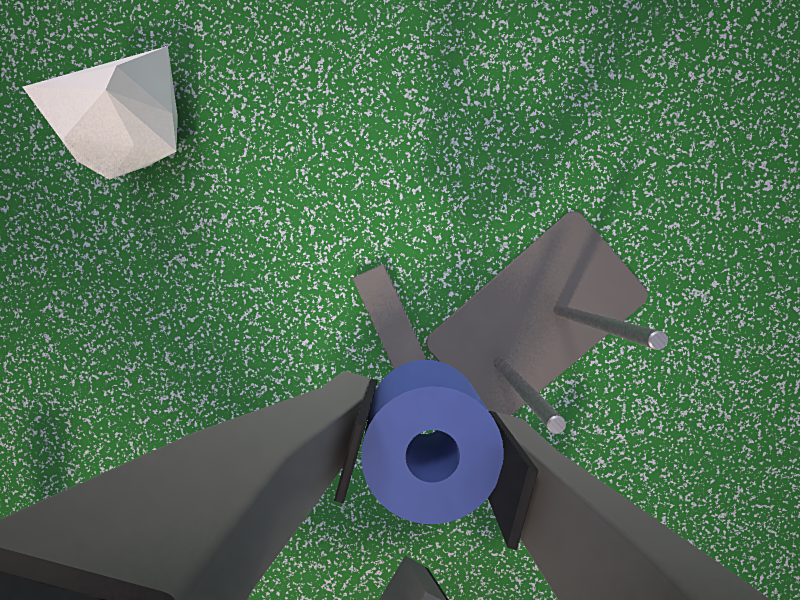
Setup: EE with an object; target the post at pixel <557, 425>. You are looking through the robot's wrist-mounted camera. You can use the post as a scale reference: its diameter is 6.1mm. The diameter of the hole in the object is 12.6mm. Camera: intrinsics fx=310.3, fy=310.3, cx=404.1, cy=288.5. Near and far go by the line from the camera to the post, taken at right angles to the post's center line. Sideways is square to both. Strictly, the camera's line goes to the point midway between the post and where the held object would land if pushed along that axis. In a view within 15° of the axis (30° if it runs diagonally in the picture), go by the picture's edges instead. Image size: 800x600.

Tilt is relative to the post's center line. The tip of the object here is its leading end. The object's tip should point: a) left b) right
b
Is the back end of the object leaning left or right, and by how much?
Right, 2°
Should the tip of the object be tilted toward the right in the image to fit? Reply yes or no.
yes
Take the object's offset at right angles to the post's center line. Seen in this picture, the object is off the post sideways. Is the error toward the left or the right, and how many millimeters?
Toward the left, 34.4 mm
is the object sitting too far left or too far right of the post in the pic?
too far left
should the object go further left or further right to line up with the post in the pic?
further right
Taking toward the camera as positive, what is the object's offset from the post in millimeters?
27.2 mm
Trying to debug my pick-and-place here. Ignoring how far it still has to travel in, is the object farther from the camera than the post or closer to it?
Closer
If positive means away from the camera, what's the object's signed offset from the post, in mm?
-27.2 mm
